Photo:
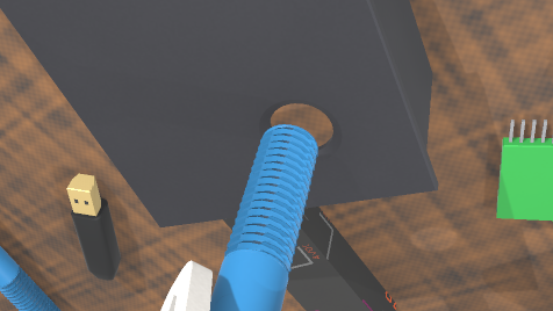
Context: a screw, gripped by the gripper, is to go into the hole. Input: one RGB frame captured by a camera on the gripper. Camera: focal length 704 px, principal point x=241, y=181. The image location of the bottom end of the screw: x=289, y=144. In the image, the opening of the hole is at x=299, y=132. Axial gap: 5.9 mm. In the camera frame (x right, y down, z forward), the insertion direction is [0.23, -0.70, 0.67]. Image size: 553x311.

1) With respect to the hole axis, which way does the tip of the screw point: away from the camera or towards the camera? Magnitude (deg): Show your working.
If it were straight, the screw would be seen about 44° from end-on
It's seen about 45° from end-on
Its rear end leans 45 - 44 = 1° away from the camera, so its tip points towards the camera
=> towards, 1°

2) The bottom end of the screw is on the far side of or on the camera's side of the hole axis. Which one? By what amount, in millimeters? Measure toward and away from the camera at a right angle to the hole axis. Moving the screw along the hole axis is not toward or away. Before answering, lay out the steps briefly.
Tip at x=289, y=144, hole at x=299, y=132
Gap along the axis ≈ 5.9 mm
Pushed straight in, it lands at x=295, y=126
Its miss has a component of 5.4 px towards the camera
Scale that way ≈ 3.57 px/mm
Offset = 5.4 / 3.57 = 1.5 mm
=> camera's side, 1.5 mm
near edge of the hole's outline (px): x=306, y=109
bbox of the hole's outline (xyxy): [268, 107, 332, 156]
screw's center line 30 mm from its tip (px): x=257, y=262
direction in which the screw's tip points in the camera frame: [0.23, -0.71, 0.66]
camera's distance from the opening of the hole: 14.8 cm
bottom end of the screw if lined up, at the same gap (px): x=294, y=151
